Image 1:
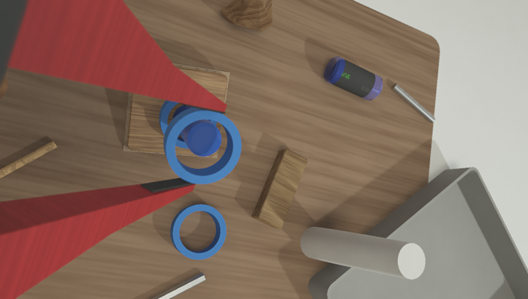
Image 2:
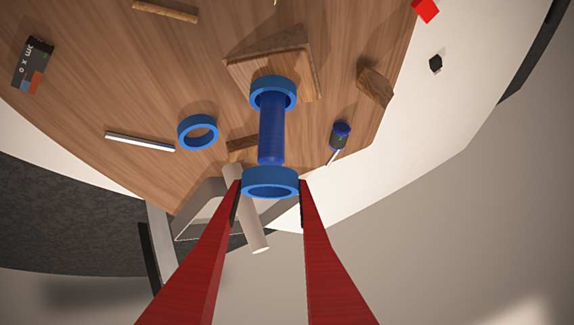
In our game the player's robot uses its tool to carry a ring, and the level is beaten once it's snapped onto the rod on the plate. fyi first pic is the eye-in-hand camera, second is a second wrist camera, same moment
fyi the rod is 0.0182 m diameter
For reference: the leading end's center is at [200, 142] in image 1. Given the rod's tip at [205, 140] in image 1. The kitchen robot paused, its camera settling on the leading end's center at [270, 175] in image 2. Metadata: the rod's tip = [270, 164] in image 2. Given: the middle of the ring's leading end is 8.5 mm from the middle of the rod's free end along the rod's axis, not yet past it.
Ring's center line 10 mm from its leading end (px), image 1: [204, 147]
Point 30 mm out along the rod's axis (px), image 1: [218, 157]
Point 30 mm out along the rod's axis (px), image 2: [270, 210]
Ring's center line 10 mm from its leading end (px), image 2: [269, 190]
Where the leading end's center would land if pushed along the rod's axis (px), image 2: [270, 162]
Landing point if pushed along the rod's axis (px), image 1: [197, 138]
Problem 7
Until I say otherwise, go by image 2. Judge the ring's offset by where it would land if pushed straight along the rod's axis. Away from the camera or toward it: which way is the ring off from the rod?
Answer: toward
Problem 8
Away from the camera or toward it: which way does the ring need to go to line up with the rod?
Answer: away
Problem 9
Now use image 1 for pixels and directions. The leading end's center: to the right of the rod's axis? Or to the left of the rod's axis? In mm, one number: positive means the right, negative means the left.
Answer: -4
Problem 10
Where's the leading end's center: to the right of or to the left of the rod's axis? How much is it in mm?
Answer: Left, 4 mm
